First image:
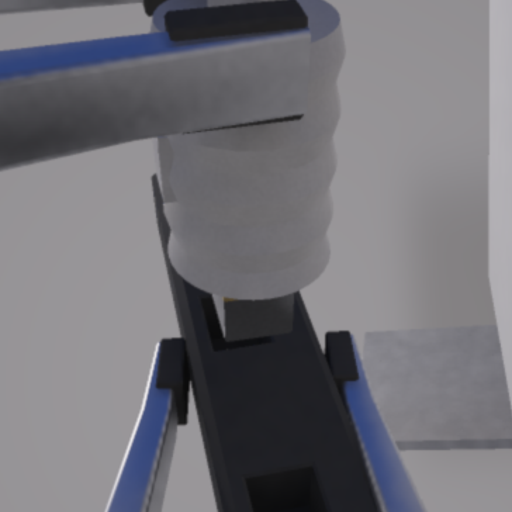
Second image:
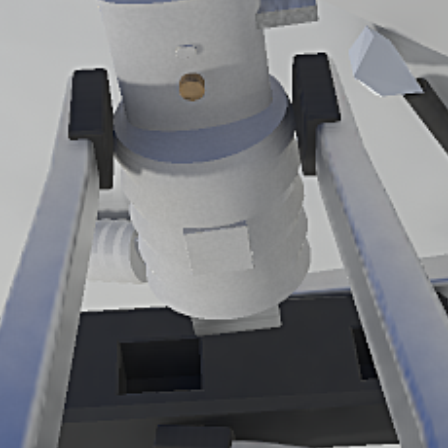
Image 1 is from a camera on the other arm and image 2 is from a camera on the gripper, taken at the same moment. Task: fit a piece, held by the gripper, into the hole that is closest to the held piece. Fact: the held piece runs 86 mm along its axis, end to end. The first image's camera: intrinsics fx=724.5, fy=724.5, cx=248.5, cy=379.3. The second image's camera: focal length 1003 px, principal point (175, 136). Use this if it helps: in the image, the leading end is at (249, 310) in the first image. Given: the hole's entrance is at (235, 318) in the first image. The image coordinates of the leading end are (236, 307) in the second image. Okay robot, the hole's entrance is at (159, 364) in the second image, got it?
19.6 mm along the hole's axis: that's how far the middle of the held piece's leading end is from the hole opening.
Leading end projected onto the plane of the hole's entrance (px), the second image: (238, 359)
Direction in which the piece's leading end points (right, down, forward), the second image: [0.16, 0.74, 0.65]
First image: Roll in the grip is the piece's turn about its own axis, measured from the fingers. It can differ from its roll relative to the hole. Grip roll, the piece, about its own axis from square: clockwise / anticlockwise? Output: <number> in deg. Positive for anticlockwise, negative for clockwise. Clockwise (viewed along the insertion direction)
0
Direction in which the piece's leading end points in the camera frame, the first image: [0.01, 0.73, 0.69]
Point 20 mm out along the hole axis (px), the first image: (232, 254)
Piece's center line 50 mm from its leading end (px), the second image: (205, 141)
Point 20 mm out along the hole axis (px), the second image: (152, 311)
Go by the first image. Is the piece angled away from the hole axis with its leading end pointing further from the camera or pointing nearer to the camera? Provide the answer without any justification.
Nearer
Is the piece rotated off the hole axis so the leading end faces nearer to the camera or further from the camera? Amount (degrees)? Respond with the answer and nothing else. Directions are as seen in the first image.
Nearer, 5°
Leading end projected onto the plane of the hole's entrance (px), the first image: (250, 372)
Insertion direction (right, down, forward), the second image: [0.07, 0.74, 0.67]
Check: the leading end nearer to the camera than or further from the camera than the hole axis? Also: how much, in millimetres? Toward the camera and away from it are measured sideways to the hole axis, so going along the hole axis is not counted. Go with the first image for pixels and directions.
Nearer, 18 mm
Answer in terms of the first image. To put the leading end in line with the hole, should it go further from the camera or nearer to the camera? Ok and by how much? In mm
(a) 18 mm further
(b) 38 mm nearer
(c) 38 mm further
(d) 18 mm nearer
a
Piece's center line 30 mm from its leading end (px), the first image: (247, 180)
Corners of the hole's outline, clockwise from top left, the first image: (200, 296), (255, 288), (272, 340), (213, 350)
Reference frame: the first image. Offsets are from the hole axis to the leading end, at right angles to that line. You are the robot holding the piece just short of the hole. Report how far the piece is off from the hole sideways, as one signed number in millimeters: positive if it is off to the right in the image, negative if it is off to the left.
+3 mm
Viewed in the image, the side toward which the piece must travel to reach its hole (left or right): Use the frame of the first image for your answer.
Left
